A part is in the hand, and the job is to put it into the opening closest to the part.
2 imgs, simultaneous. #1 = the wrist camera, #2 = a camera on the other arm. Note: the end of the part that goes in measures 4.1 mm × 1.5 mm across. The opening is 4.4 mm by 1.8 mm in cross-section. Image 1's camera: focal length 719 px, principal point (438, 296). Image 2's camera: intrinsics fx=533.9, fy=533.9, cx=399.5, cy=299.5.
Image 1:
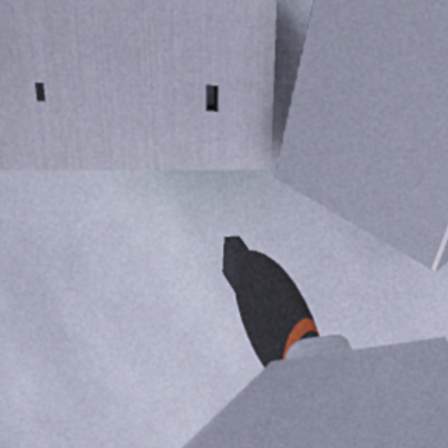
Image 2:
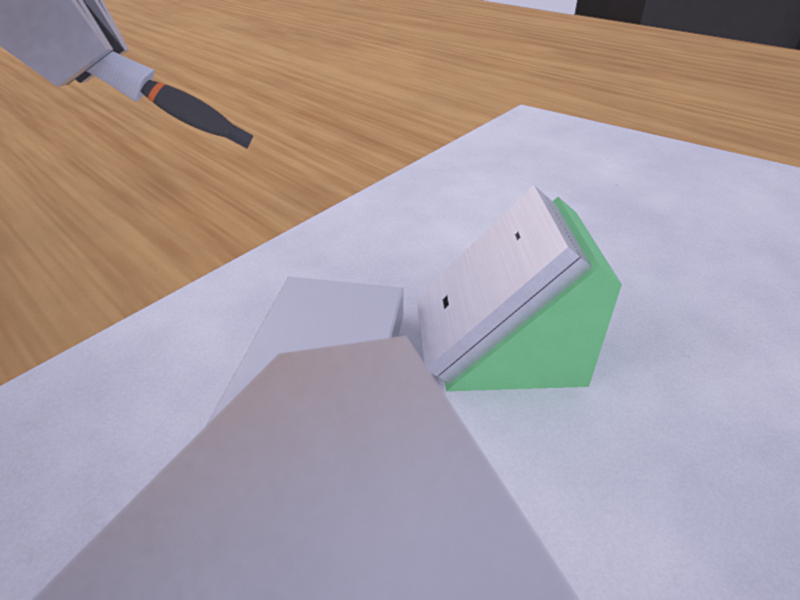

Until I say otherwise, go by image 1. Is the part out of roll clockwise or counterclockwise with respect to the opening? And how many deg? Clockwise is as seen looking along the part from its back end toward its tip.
2.5° clockwise
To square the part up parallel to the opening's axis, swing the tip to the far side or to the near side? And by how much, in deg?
3.8° to the far side
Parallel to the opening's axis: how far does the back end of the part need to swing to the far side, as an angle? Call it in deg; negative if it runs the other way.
-3.8
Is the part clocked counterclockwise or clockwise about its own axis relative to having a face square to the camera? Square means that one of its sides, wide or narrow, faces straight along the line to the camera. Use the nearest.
Clockwise
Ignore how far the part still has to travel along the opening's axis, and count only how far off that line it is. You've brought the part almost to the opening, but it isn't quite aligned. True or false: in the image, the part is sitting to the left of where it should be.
True
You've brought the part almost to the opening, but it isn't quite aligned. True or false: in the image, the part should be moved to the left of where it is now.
False
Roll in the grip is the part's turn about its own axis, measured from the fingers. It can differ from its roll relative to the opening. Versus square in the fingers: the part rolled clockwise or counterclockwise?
Clockwise
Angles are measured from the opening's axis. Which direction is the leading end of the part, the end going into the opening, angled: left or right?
left
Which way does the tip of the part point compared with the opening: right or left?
Left
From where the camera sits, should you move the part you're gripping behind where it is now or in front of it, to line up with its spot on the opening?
Behind
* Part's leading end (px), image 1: (230, 253)
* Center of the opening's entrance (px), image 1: (212, 98)
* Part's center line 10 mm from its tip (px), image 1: (262, 301)
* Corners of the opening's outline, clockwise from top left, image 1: (206, 85), (217, 86), (217, 110), (206, 110)
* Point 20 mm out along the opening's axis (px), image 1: (230, 134)
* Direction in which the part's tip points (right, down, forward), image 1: [-0.51, -0.49, 0.71]
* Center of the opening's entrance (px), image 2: (445, 302)
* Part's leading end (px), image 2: (250, 142)
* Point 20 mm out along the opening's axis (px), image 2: (389, 265)
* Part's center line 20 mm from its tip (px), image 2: (157, 92)
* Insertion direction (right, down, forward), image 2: [0.77, 0.48, 0.42]
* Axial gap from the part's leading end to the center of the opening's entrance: 64.6 mm
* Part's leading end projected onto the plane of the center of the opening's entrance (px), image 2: (465, 289)
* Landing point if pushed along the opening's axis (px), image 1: (167, 86)
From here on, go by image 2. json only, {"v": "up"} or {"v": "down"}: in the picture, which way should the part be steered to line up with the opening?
{"v": "down"}
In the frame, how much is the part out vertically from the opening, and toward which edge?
5.9 mm, toward the top edge
